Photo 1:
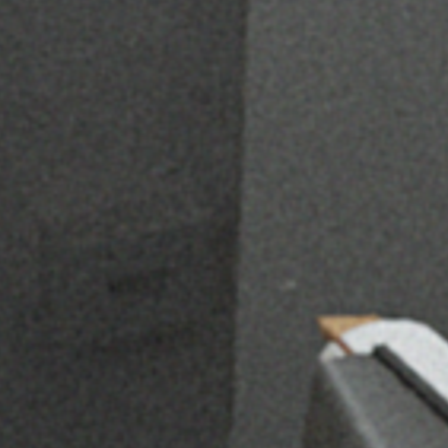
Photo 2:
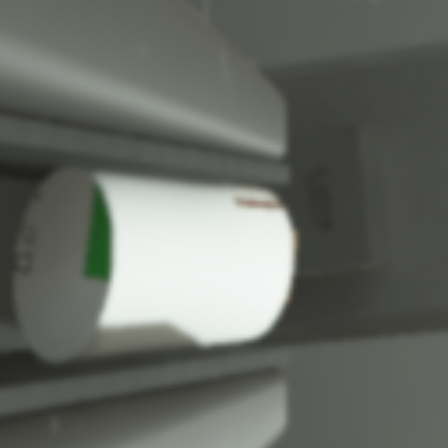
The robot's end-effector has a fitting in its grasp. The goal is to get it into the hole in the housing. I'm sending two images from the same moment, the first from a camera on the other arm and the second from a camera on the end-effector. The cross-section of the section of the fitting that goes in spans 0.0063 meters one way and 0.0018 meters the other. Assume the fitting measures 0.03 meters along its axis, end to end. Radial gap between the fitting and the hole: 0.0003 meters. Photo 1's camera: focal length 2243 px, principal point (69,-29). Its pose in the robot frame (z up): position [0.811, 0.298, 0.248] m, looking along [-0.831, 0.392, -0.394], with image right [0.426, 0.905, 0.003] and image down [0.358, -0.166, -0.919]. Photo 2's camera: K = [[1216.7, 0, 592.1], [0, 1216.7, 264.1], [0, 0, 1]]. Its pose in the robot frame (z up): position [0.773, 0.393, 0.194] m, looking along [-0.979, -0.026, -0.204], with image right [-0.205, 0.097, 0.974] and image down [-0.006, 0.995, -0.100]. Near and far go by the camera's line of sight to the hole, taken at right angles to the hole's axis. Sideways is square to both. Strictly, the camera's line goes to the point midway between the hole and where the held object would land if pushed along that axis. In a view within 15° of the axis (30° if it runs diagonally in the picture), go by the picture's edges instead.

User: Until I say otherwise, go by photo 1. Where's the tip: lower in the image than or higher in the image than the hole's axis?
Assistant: Higher
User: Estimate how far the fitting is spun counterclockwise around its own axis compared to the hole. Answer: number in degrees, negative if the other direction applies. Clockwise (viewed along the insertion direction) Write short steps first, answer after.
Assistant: Across its tip, its midline runs from (341,336) to (347,316)
Matched to the hole, that would run from (344,335) to (345,317)
So it's rolled about 14° clockwise
Answer: -14
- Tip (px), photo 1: (344,326)
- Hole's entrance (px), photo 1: (139,283)
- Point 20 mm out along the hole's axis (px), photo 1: (246,395)
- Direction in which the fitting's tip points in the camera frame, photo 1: [-0.43, -0.36, 0.83]
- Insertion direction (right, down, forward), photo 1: [-0.43, -0.36, 0.83]
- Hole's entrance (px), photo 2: (318,199)
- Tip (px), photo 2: (282,264)
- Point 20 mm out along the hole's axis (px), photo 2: (223,186)
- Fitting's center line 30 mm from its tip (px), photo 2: (66,264)
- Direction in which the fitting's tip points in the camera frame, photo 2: [0.20, 0.00, 0.98]
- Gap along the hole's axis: 22.6 mm
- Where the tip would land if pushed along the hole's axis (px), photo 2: (379,265)
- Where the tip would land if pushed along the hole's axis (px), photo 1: (215,206)
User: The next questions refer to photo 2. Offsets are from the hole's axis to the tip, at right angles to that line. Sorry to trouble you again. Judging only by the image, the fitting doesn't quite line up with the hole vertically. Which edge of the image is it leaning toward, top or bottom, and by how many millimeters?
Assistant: Bottom, 6.5 mm
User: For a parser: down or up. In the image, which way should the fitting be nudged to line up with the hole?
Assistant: up
